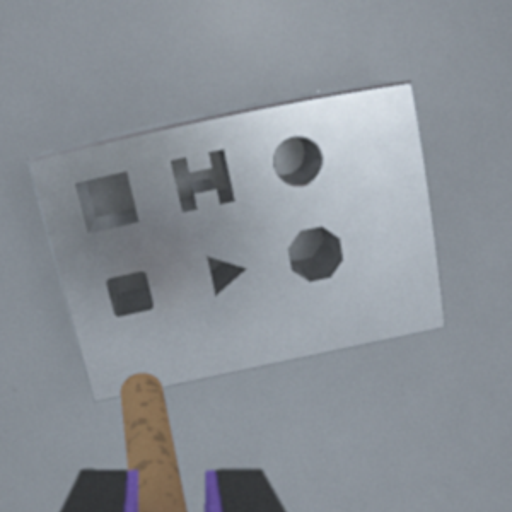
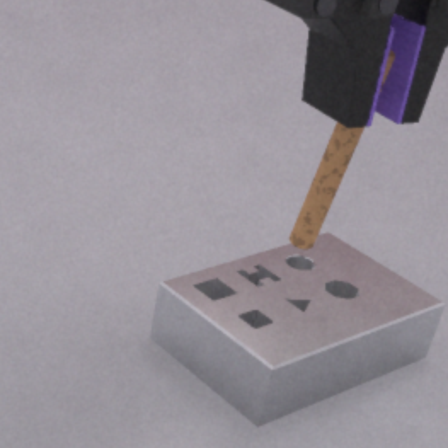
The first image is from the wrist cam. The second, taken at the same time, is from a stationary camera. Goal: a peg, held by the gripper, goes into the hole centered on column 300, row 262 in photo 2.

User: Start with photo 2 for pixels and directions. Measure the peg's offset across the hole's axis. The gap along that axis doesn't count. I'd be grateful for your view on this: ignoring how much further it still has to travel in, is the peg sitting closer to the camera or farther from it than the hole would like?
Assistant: closer

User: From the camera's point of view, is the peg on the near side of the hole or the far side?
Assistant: The near side.

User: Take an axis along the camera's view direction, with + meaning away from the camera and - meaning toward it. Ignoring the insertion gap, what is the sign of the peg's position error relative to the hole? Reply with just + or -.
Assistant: -

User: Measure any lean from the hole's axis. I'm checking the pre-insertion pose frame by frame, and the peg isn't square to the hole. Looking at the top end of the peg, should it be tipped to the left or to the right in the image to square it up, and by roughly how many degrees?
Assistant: To the left, about 7.6°

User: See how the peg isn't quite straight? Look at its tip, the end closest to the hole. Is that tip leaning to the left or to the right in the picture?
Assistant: Left

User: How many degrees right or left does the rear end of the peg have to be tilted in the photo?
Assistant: 7.6° left.

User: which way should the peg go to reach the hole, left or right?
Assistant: right

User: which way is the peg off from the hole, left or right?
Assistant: left

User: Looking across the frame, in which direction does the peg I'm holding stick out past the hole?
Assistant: To the left.
